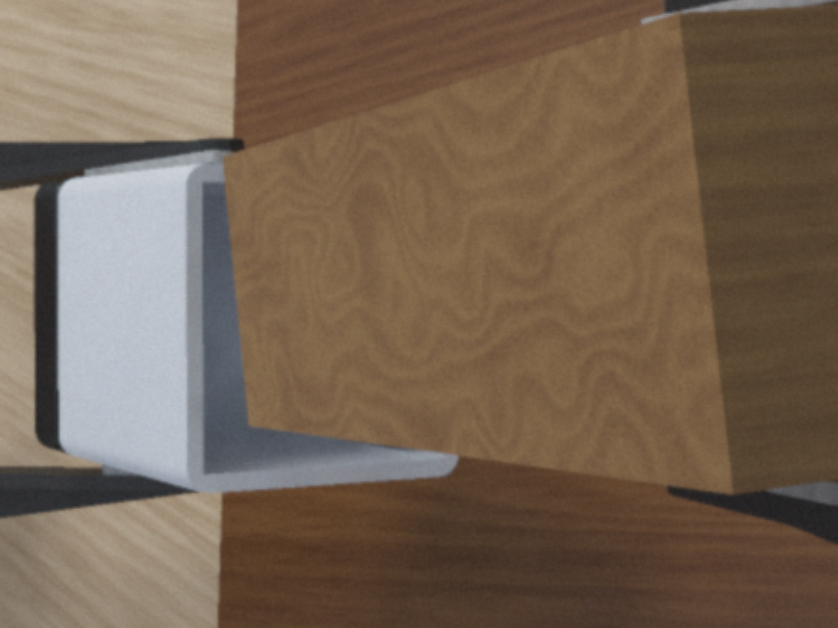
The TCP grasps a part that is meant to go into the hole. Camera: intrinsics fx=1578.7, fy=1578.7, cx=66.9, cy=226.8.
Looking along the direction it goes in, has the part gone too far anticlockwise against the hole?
Yes
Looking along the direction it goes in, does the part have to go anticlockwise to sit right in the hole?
No
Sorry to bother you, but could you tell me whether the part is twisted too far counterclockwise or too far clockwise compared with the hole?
Counterclockwise
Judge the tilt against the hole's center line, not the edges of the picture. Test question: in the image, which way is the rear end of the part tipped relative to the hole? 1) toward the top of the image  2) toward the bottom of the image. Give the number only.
1
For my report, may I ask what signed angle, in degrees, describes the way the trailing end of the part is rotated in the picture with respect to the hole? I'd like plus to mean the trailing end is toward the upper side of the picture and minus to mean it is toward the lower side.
+2°
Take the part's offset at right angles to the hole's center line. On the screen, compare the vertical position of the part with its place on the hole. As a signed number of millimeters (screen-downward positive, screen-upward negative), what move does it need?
+6.3 mm
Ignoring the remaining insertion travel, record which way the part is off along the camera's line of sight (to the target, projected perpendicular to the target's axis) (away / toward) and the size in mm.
Toward, 1.7 mm
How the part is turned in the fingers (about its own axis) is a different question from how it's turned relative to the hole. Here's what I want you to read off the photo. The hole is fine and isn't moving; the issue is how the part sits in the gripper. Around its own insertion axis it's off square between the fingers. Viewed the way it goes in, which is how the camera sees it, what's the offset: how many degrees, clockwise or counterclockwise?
5 degrees counterclockwise
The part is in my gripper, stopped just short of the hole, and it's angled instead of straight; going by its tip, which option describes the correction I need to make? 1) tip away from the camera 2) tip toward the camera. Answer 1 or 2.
2
